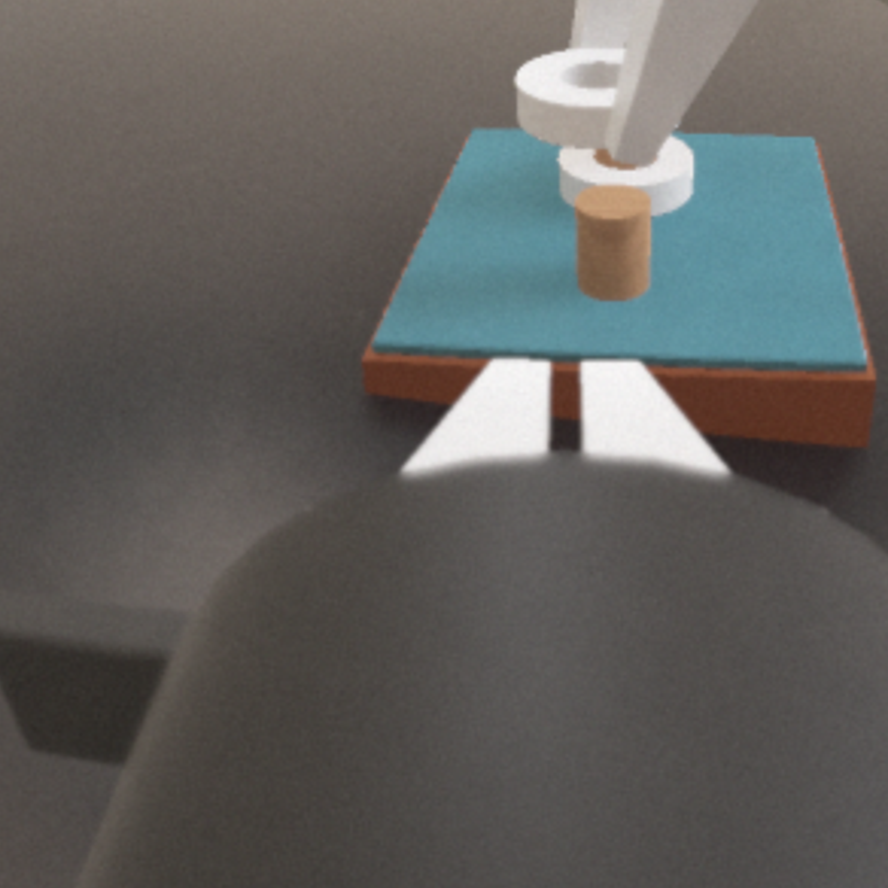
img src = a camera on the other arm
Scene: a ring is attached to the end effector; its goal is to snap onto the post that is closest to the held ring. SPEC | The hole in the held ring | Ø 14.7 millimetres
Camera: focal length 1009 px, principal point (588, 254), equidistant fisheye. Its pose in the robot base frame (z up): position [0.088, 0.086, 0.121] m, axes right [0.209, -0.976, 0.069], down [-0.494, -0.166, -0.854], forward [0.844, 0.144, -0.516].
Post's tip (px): (612, 200)
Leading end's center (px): (599, 116)
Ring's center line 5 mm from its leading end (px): (599, 91)
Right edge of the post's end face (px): (650, 200)
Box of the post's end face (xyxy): [575, 183, 650, 218]
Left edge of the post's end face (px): (575, 201)
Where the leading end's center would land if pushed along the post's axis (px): (600, 184)
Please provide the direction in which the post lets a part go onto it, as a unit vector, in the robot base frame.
[0.01, -0.09, -1.00]
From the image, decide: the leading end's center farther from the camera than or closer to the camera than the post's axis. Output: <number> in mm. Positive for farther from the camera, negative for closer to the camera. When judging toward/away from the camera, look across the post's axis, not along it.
6.9
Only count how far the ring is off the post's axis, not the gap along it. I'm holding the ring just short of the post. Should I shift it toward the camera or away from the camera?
I should shift it toward the camera.
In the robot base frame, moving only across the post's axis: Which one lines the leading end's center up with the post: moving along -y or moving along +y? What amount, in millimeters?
3.6 mm -y
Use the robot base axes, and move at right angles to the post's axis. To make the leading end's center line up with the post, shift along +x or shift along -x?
-x
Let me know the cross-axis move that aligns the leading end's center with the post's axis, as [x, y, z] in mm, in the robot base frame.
[-6.3, -3.6, 0.2]
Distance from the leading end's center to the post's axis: 7.3 mm
